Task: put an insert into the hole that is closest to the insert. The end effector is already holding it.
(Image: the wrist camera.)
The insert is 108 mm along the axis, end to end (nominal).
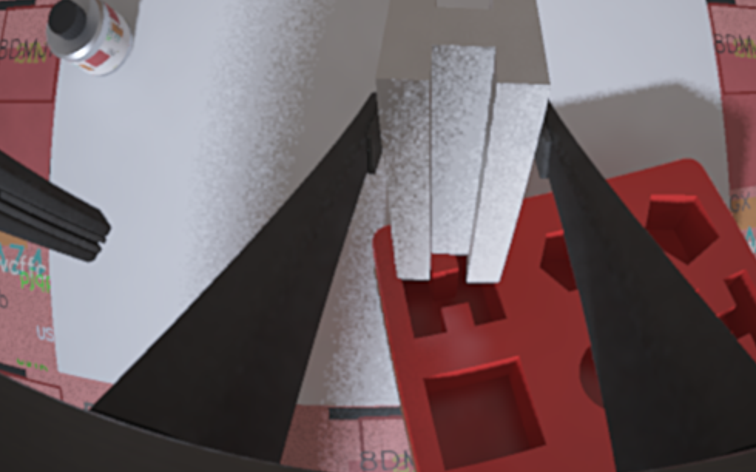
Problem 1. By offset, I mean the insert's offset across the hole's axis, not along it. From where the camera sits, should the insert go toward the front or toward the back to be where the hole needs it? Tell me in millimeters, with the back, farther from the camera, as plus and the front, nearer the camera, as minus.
-8.0 mm
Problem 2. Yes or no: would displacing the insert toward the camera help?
Yes
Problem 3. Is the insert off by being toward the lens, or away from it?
Away from the lens, 8.0 mm.
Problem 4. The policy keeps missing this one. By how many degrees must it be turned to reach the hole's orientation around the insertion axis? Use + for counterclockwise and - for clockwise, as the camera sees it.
15°
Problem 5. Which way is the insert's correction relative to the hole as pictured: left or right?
Right
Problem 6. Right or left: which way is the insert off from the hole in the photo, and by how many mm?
Left, 1.4 mm
